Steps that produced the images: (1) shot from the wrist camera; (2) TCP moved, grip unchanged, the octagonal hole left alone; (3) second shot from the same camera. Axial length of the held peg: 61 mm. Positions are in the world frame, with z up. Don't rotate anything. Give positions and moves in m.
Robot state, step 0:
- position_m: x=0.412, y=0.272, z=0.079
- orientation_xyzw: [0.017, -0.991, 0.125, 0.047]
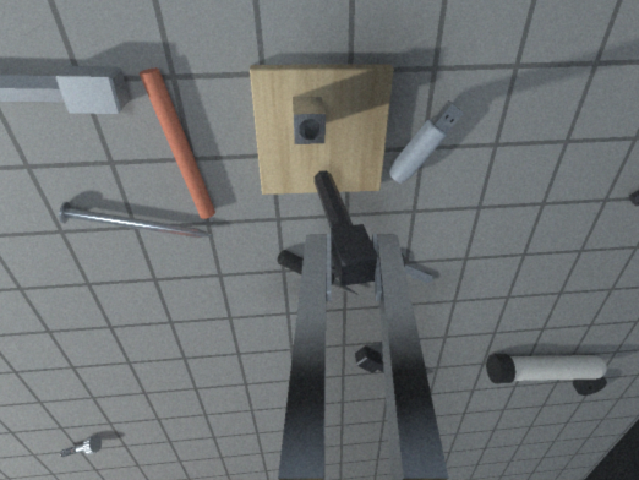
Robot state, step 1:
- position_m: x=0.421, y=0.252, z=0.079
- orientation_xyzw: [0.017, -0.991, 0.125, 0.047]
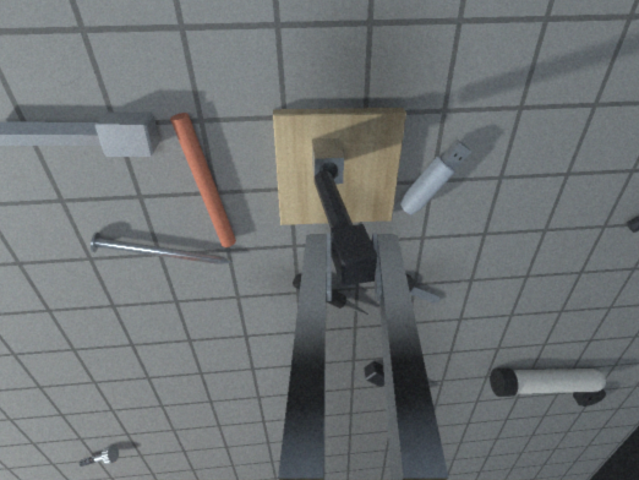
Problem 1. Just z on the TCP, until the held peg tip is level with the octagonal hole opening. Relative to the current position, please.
x=0.000, y=0.000, z=-0.008
